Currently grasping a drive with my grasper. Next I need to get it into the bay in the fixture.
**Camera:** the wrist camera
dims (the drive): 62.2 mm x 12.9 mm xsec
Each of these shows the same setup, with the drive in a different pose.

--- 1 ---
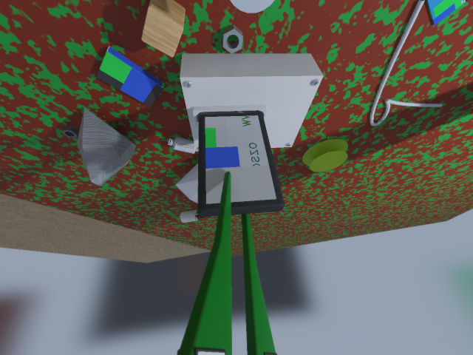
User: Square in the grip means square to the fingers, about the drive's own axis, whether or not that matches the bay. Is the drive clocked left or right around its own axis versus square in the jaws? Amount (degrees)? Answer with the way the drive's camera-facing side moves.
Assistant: right, 31.5 deg

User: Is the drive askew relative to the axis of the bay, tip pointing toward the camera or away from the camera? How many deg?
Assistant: away, 0.1 deg

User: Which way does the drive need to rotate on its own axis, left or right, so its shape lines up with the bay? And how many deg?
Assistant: 0.0 deg
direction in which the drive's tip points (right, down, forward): [-0.09, -0.85, 0.51]

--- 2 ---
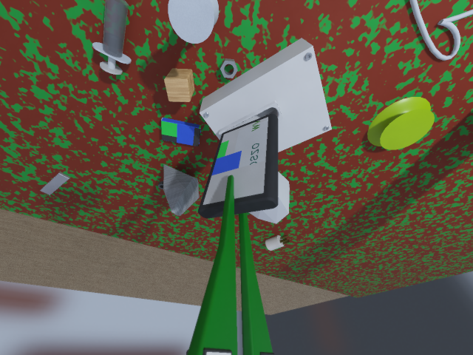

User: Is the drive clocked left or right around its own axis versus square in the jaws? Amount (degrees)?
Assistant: 0.0 deg

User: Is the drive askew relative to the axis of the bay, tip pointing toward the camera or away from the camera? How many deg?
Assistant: toward, 3.6 deg

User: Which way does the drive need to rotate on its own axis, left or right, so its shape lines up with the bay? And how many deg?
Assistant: 0.0 deg
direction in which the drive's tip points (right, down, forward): [0.14, -0.76, 0.63]

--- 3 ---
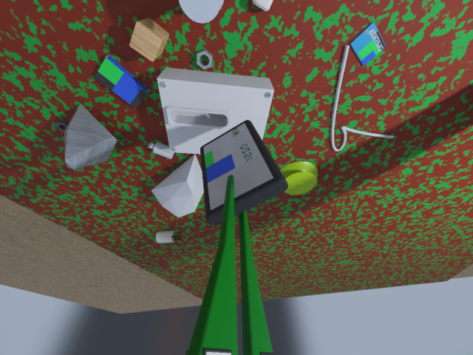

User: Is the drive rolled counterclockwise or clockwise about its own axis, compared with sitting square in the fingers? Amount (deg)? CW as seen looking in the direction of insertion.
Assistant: clockwise, 1.8 deg

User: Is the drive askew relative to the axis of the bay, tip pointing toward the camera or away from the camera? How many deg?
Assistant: away, 6.4 deg

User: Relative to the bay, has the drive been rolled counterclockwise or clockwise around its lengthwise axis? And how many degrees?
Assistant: counterclockwise, 33.4 deg
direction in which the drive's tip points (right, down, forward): [-0.19, -0.64, 0.75]

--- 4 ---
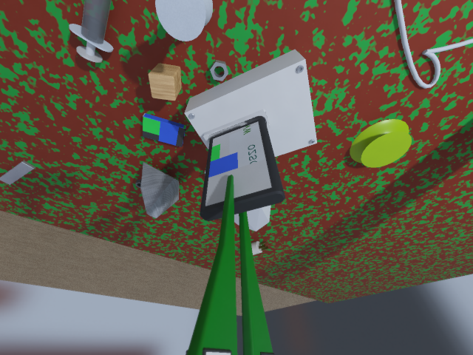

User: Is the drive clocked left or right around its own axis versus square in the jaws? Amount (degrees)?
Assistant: right, 6.4 deg

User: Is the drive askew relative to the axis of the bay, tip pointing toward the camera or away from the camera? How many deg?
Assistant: away, 0.1 deg

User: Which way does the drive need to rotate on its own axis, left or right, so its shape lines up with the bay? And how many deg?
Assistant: 0.0 deg
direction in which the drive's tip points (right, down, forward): [-0.02, -0.71, 0.71]

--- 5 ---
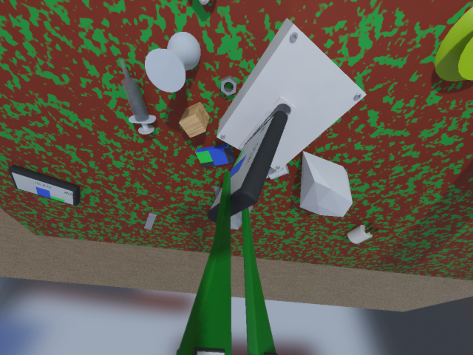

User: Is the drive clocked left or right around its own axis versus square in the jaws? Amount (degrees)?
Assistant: left, 29.5 deg

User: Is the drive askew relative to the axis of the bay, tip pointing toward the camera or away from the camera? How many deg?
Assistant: 0.0 deg

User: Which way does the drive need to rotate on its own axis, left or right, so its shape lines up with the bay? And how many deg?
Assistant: right, 0.5 deg
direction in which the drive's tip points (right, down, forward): [0.36, -0.71, 0.60]

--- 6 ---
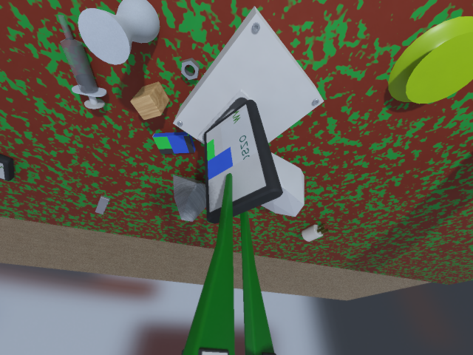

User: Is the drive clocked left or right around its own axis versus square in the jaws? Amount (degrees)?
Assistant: left, 8.9 deg

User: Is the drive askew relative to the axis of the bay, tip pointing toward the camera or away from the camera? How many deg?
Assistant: toward, 5.8 deg

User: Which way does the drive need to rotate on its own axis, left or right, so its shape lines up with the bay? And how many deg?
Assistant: left, 9.7 deg
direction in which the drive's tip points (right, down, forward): [-0.12, -0.82, 0.56]

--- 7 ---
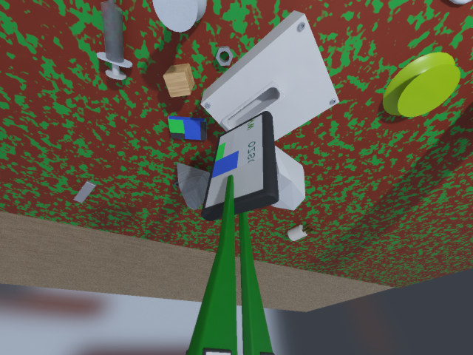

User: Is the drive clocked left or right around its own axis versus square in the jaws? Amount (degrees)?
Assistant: left, 5.1 deg

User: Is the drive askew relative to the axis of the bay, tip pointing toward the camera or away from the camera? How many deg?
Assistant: toward, 3.5 deg

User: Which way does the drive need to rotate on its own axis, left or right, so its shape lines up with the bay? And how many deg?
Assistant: left, 3.4 deg
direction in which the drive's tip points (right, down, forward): [0.08, -0.76, 0.65]

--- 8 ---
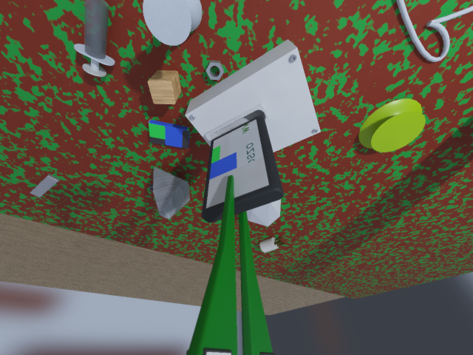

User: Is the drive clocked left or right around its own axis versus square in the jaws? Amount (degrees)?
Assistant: 0.0 deg

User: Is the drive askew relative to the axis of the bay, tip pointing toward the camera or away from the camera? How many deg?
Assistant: 0.0 deg

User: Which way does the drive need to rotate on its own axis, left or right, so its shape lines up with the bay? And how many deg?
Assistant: 0.0 deg
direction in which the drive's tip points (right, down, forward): [-0.02, -0.71, 0.71]
